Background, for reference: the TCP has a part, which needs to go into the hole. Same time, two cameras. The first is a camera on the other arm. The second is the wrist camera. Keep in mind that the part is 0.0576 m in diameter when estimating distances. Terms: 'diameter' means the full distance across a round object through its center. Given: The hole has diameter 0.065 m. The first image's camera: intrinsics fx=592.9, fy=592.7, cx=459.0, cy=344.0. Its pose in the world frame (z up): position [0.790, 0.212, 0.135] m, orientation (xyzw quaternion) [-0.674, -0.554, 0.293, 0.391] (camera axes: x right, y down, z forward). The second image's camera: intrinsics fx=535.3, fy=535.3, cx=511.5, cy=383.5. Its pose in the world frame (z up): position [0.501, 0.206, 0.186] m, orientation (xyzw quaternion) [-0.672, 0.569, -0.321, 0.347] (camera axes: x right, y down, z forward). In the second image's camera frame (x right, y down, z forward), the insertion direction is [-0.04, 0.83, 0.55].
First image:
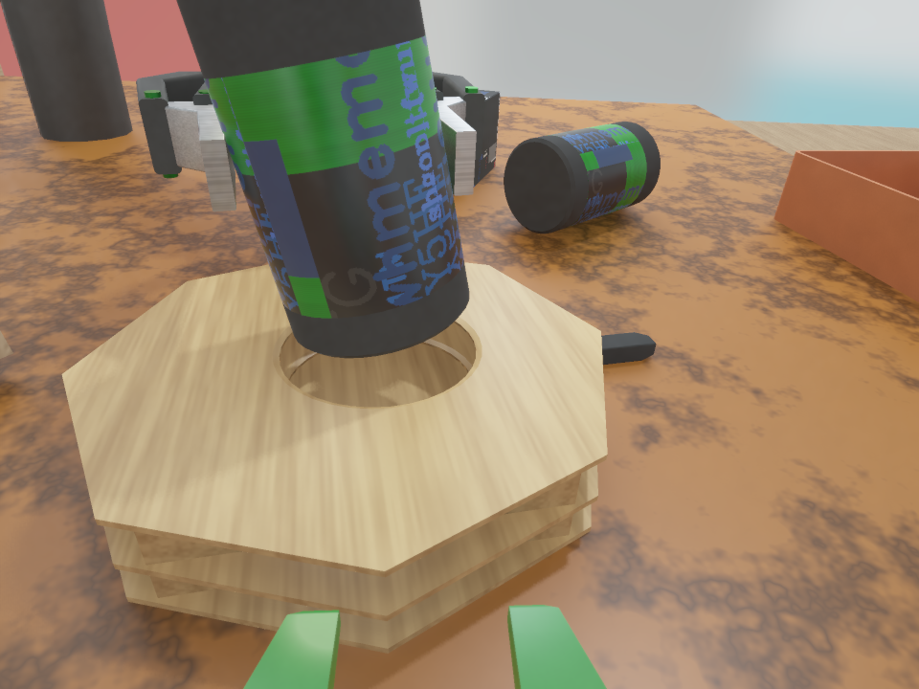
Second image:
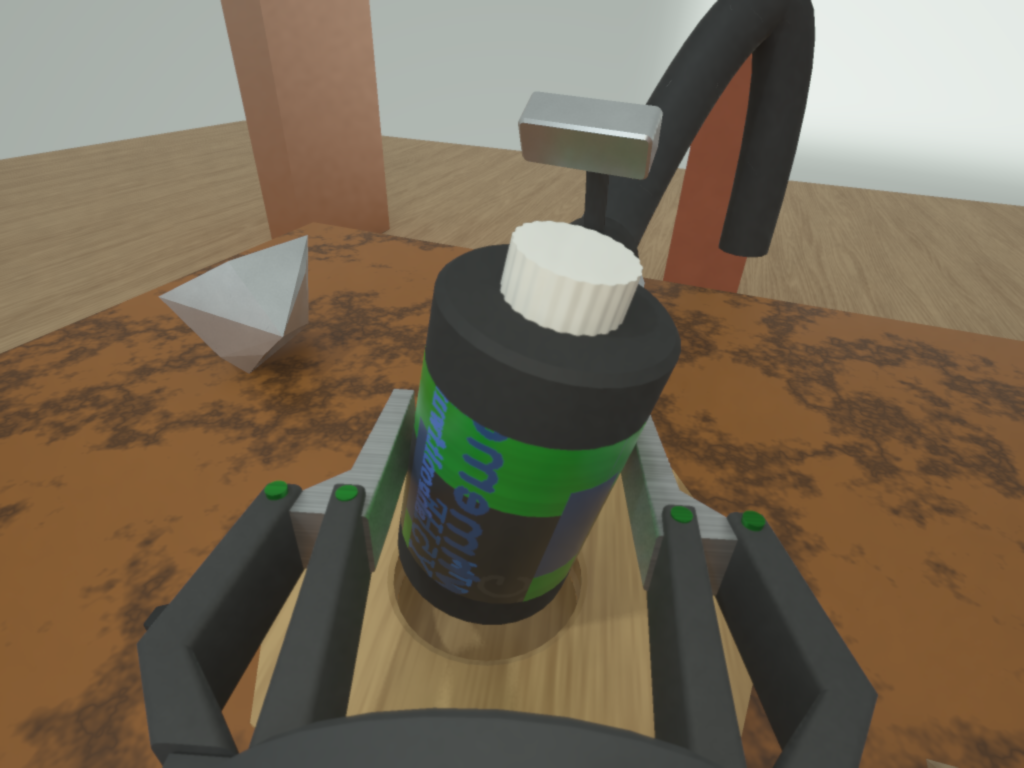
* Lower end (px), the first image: x=383, y=313
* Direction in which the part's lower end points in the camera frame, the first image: [0.16, 0.85, 0.50]
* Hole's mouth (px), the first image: x=379, y=345
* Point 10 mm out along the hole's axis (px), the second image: x=488, y=548
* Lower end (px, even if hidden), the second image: x=484, y=544
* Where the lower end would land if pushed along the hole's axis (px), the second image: x=484, y=567
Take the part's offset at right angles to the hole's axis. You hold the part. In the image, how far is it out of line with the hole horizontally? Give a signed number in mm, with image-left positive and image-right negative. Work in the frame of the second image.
+1.6 mm
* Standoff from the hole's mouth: 12.1 mm
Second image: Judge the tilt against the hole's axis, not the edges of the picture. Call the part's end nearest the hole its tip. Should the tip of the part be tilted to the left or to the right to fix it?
The tip should be tilted to the right.
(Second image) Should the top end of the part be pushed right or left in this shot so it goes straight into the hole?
Left.
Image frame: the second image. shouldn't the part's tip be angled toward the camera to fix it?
yes
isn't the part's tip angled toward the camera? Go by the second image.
no
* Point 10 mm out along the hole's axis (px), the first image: x=378, y=319
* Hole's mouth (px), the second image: x=488, y=567
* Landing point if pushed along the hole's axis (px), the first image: x=384, y=345
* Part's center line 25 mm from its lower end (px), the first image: x=364, y=241
